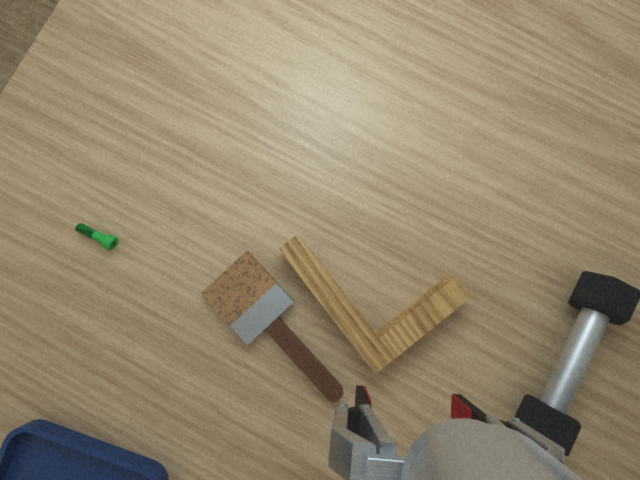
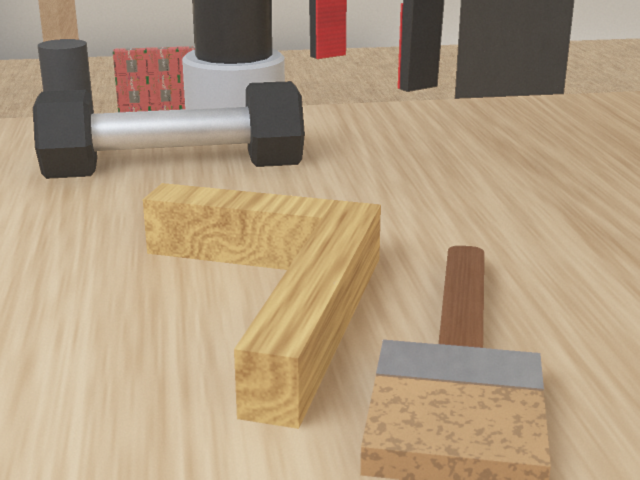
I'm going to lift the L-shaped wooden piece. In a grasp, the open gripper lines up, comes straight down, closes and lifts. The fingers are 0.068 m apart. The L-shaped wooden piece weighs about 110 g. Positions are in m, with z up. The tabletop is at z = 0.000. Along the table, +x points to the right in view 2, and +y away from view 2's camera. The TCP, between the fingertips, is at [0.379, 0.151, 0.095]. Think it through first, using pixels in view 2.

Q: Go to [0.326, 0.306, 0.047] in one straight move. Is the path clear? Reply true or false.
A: Path of the gripper's tip: [370, 70] to [277, 85]
Height above the table: 0.095 m to 0.047 m
Nothing is in the way.
Answer: true
